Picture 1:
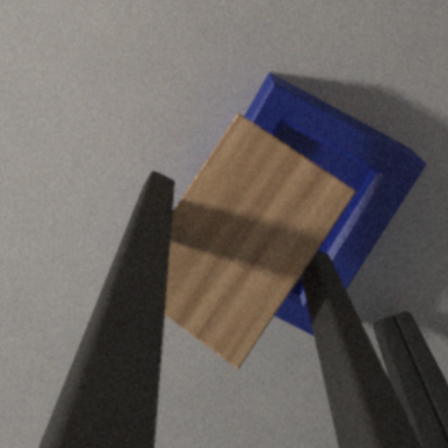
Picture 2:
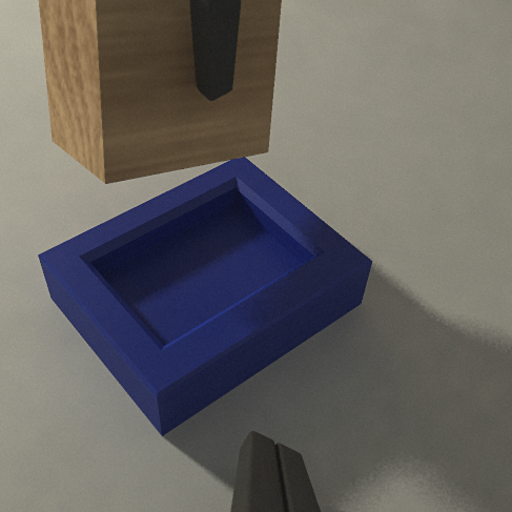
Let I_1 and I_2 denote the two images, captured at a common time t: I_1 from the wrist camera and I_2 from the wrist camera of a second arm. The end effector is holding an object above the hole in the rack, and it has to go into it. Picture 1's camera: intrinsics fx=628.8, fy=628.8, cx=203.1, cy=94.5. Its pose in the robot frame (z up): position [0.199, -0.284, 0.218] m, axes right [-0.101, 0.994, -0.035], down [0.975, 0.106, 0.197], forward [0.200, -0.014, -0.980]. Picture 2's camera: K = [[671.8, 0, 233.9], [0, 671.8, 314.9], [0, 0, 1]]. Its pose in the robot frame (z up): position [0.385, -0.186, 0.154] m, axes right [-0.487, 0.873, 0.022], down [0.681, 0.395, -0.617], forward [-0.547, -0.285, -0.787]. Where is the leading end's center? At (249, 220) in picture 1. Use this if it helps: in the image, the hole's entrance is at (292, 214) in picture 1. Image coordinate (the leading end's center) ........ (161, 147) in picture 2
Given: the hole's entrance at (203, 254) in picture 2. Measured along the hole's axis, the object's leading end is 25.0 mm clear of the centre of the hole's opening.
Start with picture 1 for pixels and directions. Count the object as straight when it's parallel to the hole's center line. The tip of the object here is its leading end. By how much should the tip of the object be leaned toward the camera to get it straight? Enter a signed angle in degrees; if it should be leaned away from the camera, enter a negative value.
18°
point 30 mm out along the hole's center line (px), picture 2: (201, 167)
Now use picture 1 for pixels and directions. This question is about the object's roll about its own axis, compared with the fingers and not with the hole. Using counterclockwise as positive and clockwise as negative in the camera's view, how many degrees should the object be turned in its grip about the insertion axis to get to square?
+7°
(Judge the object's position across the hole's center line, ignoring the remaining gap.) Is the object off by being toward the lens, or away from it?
Toward the lens, 11.0 mm.
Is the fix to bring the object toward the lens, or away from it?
Away from the lens, 11.0 mm.
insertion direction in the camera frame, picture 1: [0.04, -0.20, 0.98]
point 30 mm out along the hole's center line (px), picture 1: (303, 254)
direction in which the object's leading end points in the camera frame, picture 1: [0.13, 0.11, 0.99]
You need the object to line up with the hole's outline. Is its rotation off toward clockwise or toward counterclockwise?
It's off toward clockwise.
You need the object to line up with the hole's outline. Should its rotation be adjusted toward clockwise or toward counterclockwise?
It should be adjusted toward counterclockwise.
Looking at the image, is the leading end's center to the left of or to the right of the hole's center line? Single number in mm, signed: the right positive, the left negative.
-13.5
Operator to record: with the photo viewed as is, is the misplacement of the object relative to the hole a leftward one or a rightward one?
Leftward
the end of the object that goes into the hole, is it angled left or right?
right
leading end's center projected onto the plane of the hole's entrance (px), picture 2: (166, 218)
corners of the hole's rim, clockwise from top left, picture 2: (88, 257), (235, 182), (315, 250), (163, 341)
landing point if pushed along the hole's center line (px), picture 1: (246, 190)
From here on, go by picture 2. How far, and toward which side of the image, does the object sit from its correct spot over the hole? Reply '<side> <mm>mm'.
left 9.7mm
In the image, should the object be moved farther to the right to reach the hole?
Yes
